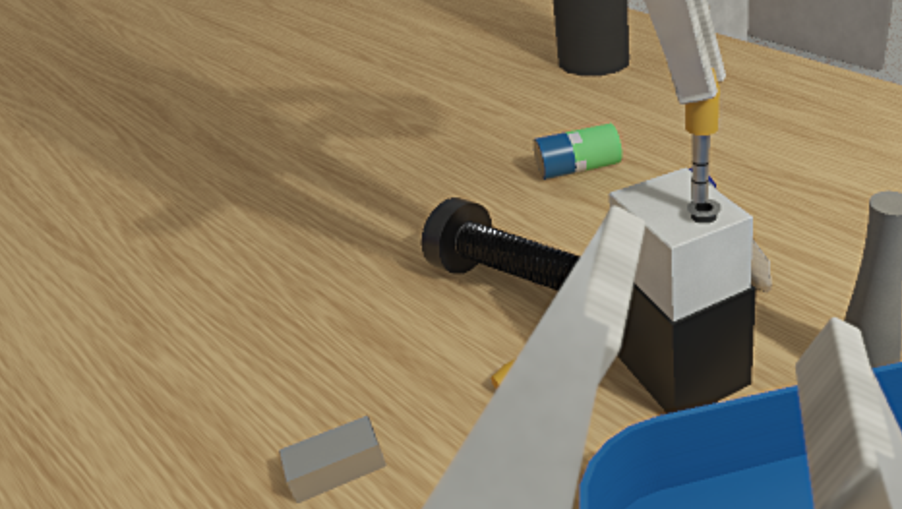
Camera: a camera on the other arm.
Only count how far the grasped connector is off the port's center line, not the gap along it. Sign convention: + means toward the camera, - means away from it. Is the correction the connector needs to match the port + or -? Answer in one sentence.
The correction is +.
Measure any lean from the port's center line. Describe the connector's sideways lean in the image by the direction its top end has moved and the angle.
Right, 2°
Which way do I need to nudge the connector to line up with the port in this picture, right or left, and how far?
Right, 1.7 mm
